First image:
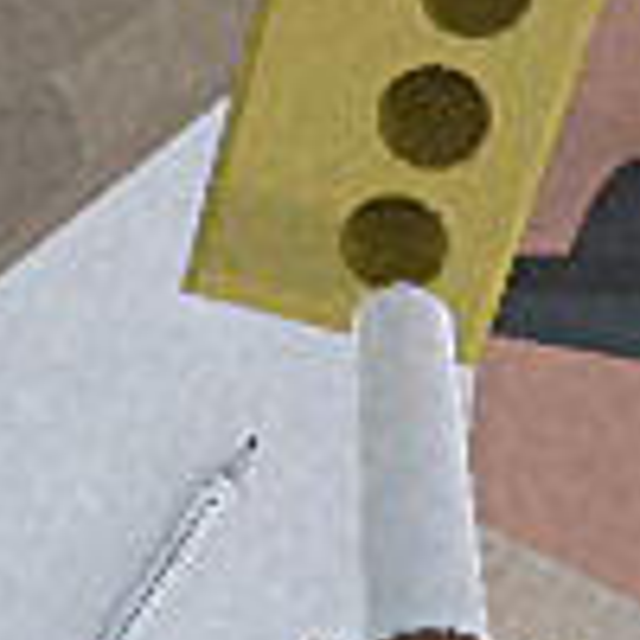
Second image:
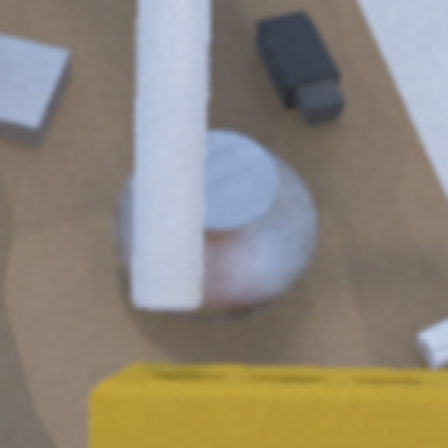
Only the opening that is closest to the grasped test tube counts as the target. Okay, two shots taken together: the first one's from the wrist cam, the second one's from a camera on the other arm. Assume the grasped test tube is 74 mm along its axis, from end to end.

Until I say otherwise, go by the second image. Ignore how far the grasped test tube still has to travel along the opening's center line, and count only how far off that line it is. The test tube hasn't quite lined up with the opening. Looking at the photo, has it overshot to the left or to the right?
It has overshot to the left.
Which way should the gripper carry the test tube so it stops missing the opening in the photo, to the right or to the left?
It should carry it to the right.
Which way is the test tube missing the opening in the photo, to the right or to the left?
It's missing it to the left.
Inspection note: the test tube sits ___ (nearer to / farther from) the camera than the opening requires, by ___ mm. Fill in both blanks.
Nearer to, 1.8 mm
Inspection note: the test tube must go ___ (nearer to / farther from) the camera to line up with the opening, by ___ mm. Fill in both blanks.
Farther from, 1.8 mm
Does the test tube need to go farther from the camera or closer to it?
Farther from the camera, by 1.8 mm.
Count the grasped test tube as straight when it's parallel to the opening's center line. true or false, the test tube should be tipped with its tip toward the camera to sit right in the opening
true
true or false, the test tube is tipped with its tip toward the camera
false
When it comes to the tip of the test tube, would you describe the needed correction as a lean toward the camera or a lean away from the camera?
Toward
